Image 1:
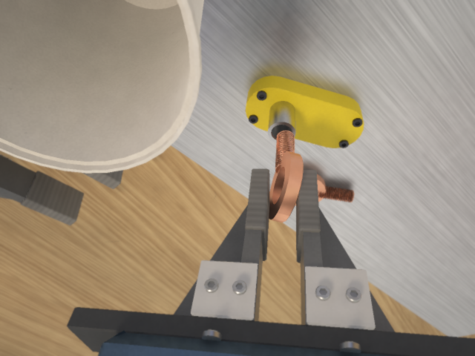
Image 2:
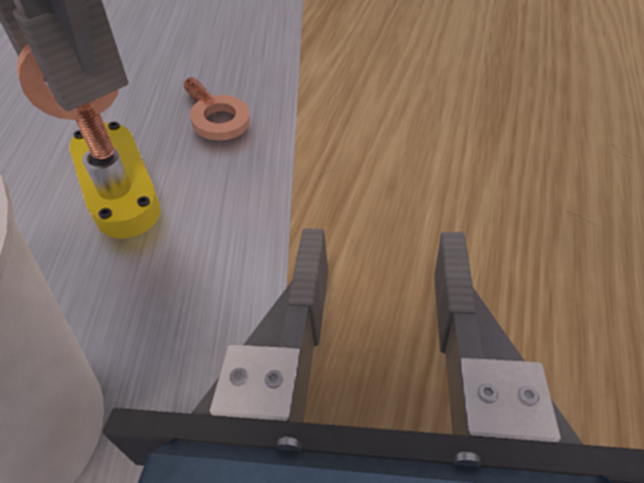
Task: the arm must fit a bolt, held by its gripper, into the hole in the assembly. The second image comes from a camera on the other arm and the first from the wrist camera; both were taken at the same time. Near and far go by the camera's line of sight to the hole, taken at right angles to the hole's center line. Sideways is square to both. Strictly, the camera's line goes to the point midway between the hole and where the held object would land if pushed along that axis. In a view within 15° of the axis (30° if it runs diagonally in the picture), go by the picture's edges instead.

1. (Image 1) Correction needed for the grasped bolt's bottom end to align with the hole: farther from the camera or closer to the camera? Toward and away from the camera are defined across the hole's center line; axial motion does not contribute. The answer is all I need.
closer
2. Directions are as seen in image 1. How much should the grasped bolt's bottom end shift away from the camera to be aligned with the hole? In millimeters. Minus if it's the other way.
-2.0
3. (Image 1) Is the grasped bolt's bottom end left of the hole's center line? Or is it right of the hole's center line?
right
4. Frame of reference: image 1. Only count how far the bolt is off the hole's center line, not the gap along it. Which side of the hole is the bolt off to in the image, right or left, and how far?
Right, 1.8 mm
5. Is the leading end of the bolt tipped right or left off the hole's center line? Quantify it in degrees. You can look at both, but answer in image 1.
0°
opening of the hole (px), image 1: (281, 133)
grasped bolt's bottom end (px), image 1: (285, 136)
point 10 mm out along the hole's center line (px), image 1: (281, 148)
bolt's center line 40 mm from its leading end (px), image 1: (284, 206)
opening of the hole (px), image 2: (100, 157)
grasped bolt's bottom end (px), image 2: (103, 151)
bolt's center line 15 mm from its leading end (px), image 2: (88, 117)
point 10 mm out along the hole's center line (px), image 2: (90, 135)
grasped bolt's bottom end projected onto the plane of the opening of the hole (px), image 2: (103, 152)
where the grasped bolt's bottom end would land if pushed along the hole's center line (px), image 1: (285, 136)
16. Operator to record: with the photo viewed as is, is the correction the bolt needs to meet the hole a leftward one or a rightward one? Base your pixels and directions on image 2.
Leftward
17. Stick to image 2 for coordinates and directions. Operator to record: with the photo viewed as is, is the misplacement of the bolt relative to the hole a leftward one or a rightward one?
Rightward
